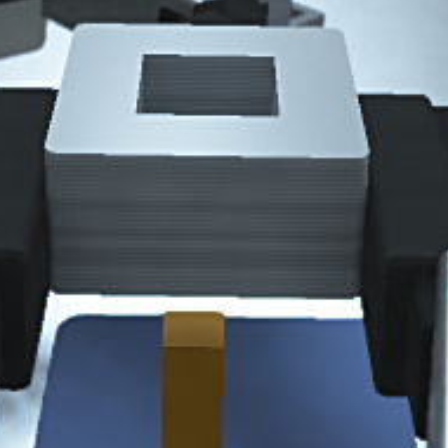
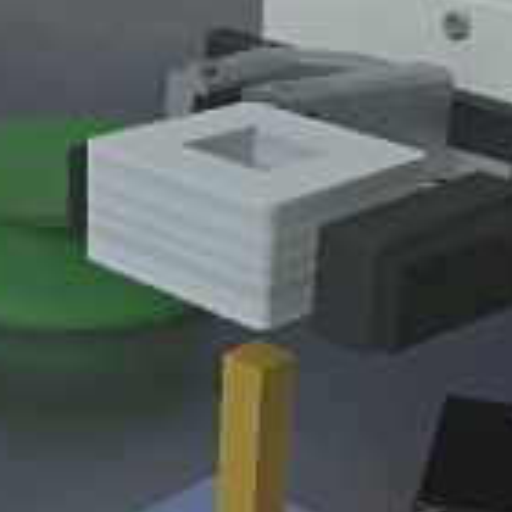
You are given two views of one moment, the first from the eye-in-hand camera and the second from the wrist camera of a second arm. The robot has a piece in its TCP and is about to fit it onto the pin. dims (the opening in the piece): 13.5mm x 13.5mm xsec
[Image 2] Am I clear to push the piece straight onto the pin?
Yes. It's lined up and straight, so guide it straight on.
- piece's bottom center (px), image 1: [205, 216]
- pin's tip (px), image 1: [193, 328]
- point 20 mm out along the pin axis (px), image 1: [196, 152]
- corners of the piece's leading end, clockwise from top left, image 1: [77, 145], [337, 149], [363, 302], [45, 297]
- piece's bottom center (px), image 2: [252, 262]
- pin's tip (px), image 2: [259, 354]
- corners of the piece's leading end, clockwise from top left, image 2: [81, 257], [245, 206], [419, 268], [262, 333]
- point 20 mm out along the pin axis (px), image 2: [268, 203]
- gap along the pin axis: 12.3 mm
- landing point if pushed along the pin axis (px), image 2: [248, 354]
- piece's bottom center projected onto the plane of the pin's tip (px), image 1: [204, 322]
